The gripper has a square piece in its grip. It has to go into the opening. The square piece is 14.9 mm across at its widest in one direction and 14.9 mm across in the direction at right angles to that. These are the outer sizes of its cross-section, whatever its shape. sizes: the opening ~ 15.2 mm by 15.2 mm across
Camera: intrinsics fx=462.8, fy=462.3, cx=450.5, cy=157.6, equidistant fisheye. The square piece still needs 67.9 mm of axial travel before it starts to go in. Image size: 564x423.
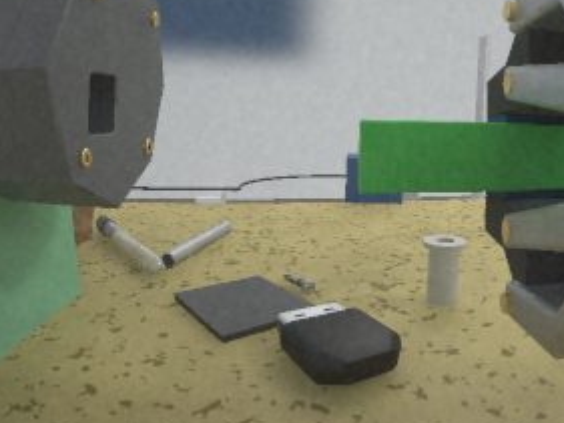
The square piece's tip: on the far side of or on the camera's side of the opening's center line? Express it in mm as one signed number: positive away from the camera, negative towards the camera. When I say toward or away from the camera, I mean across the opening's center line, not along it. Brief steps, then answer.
Leading end at (359, 156), opening at (103, 104)
Gap along the axis ≈ 67.9 mm
Pushed straight in, it lands at (78, 147)
Its miss has a component of 23.9 px towards the camera
Scale that way ≈ 1.91 px/mm
Offset = 23.9 / 1.91 = 12.5 mm
So: -12.5
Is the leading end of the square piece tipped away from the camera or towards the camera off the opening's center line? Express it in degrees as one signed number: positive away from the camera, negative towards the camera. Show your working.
Leading end at (359, 156)
30 mm back along its center line: (492, 157)
If it were straight, that would be at (492, 160)
The difference has a component of 0.4 px towards the camera
At about 1.44 px/mm, that's 0.4 / 1.44 = 0.3 mm
Its tail end leans asin(0.3 / 30) = 1° that way, so its leading end points away from the camera
So: 1
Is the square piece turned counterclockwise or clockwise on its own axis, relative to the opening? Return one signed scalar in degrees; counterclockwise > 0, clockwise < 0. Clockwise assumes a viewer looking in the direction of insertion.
-5
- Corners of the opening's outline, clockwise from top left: (91, 72), (117, 76), (115, 133), (88, 135)
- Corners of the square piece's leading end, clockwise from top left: (361, 119), (361, 193), (358, 188), (358, 124)
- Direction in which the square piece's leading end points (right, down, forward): [-0.97, 0.00, -0.23]
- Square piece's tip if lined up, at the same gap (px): (359, 110)
